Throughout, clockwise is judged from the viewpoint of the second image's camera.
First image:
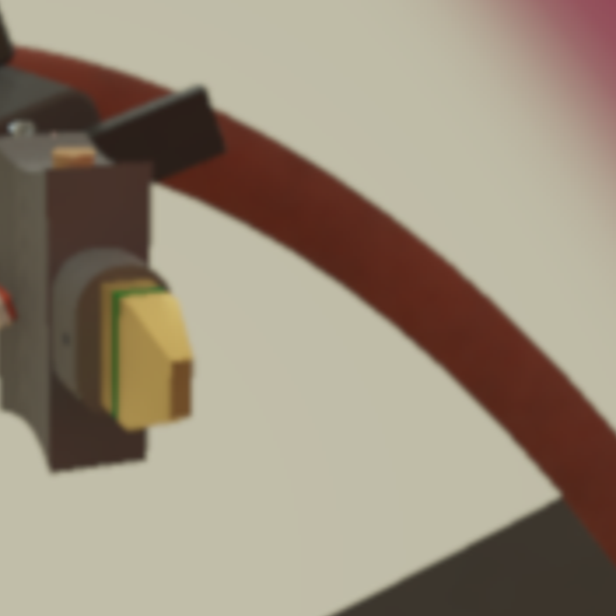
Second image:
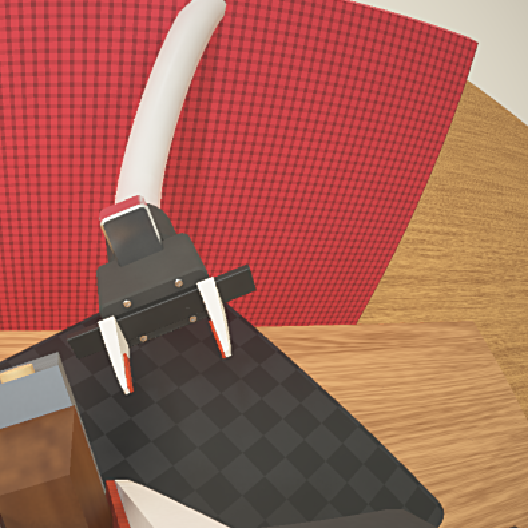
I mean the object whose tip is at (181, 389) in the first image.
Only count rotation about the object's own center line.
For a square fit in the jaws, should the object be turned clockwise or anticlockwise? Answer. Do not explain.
Clockwise

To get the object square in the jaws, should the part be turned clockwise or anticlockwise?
Clockwise

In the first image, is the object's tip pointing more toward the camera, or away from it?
Toward
